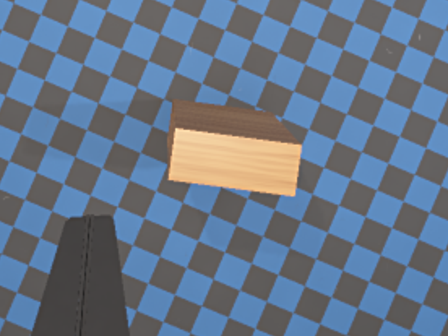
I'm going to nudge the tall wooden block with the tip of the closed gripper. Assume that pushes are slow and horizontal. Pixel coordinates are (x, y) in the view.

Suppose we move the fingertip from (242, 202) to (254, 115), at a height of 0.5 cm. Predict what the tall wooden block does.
It slides, and turns counterclockwise by about 35° (seen from above).
